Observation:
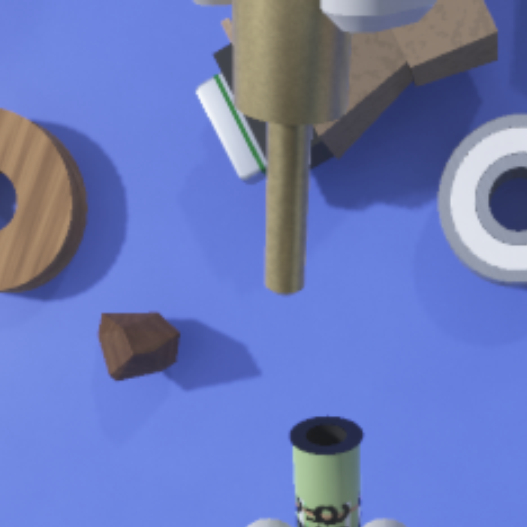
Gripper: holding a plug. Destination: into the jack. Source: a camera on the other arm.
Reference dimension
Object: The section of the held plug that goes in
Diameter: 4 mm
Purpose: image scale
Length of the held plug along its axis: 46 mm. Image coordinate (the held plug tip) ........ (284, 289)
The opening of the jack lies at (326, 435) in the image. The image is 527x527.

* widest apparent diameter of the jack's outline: 41 px
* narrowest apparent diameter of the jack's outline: 21 px
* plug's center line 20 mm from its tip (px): (290, 81)
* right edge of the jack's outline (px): (346, 434)
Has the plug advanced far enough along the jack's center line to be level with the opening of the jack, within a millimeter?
no
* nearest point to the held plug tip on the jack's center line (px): (322, 304)
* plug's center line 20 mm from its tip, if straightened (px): (273, 76)
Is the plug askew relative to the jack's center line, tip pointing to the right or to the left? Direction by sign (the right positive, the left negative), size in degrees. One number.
-4
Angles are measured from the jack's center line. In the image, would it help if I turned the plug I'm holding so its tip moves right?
Yes
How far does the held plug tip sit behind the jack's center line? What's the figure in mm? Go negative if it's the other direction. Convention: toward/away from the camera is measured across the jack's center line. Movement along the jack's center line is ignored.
3.9
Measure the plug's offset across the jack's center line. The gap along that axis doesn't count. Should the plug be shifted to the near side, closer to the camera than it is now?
Yes
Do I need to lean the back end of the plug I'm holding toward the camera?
No.
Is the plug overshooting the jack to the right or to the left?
left
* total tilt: 6 deg
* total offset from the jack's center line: 5.4 mm
